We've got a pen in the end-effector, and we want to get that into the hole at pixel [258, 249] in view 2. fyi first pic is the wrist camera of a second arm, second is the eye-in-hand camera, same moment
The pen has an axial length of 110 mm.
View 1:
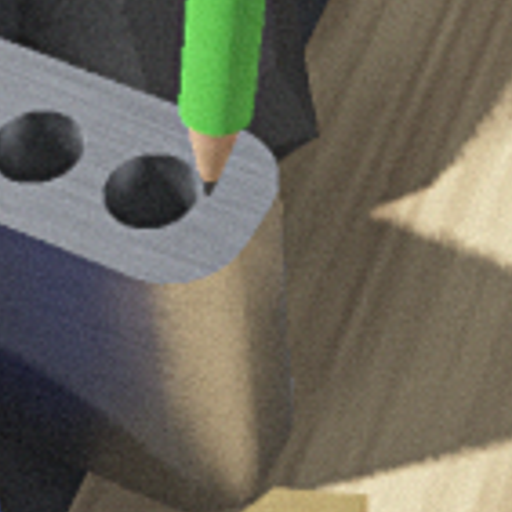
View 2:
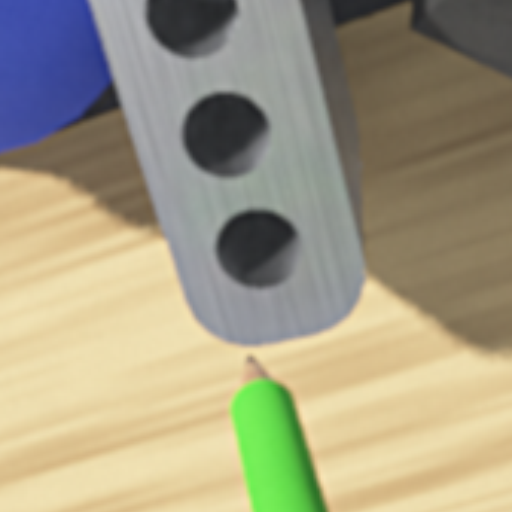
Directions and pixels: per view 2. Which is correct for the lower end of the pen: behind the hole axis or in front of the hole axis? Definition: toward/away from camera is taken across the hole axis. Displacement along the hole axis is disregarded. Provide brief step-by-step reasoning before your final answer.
View 2: leading end at (249, 357), hole at (258, 249)
View 1: leading end at (208, 194), hole at (151, 190)
Let g be the gap along the axis, d the offset away from view 2's camera, and s the offset to the right in view 2
s ≈ 0.8 mm
In view 2 it looks 15.0 mm out along the axis: 0.4 g + 0.92 d = 15.0
In view 1 it looks -1.6 mm out along the axis: 0.61 g - 0.68 d + 0.41 s = -1.6
Solving: g = 10.1 mm, d = 11.9 mm
Answer: Behind
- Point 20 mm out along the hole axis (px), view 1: (136, 92)
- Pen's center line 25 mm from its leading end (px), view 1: (222, 42)
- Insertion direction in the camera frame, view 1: [-0.07, 0.69, 0.72]
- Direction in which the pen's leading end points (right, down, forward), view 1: [-0.18, 0.78, 0.60]
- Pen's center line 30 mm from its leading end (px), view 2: (280, 475)
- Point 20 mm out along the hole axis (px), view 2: (250, 310)
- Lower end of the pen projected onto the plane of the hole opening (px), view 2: (253, 324)
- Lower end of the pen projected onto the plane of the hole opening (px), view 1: (213, 242)
